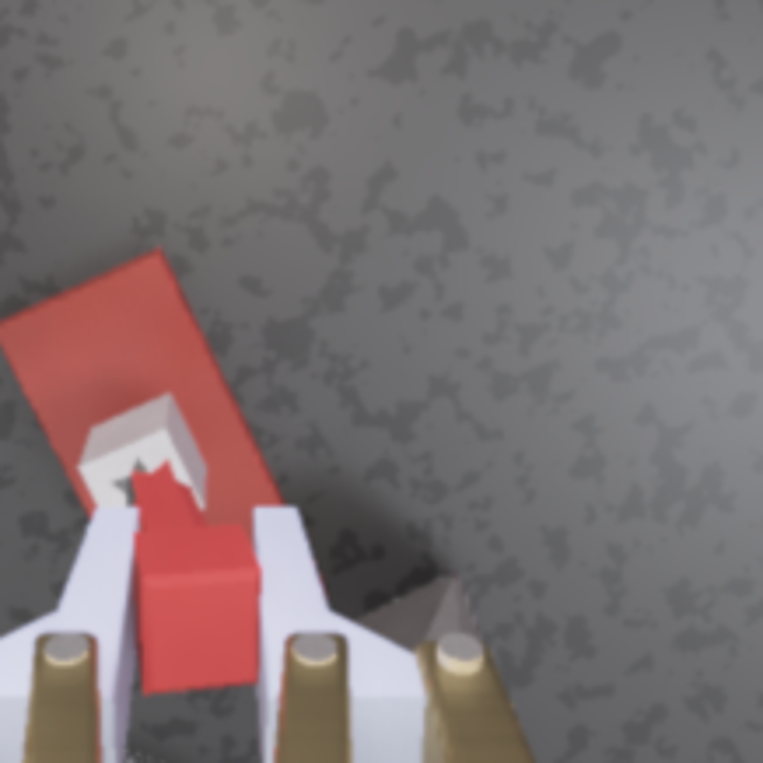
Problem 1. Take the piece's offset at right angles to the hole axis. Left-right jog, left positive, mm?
2.8 mm
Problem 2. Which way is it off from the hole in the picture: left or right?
Right
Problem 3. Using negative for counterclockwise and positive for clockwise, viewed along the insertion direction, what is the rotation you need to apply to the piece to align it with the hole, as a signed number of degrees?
-25°
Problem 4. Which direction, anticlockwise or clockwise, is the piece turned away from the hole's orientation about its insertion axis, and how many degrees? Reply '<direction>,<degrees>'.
clockwise,25
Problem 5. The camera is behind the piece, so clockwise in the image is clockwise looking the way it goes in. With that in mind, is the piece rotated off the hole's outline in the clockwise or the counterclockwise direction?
It's rotated off in the clockwise direction.
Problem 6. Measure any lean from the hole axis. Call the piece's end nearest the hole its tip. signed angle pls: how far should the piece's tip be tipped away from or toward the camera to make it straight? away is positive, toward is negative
-6°
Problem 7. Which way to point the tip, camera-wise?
Toward the camera.
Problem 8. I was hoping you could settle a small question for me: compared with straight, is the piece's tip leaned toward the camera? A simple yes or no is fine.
No
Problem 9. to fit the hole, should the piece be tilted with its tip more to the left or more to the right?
right
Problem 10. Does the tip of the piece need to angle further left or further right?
Further right
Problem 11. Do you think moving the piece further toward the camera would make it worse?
Yes
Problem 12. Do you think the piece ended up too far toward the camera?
Yes
